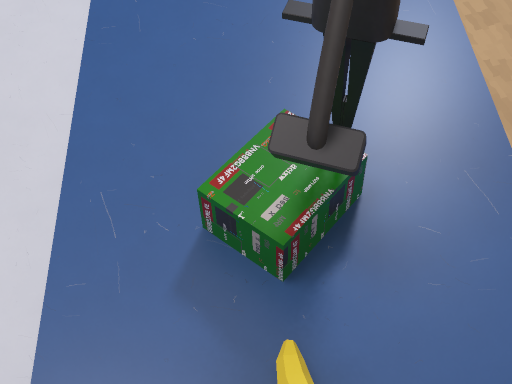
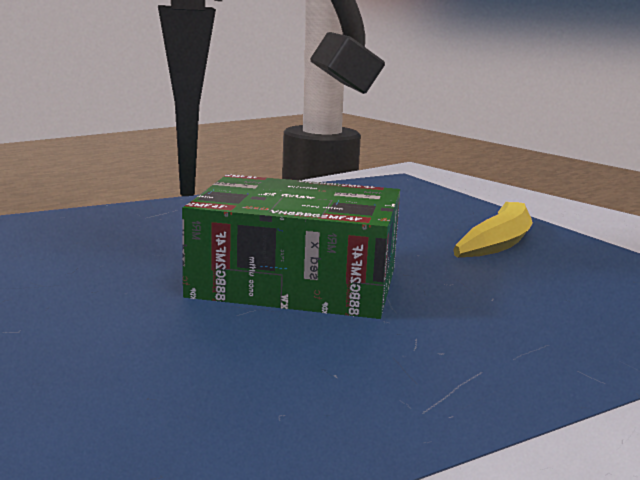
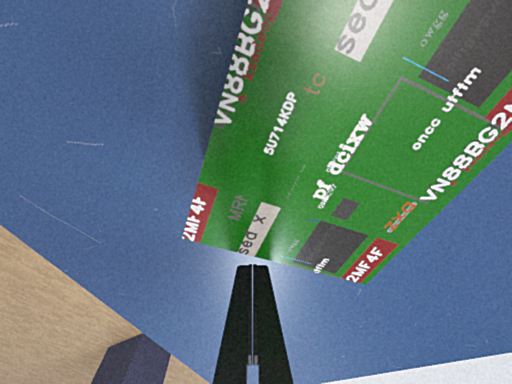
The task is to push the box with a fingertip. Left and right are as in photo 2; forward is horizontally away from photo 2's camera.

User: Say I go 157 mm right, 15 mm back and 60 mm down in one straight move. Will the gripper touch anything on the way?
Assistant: Yes.
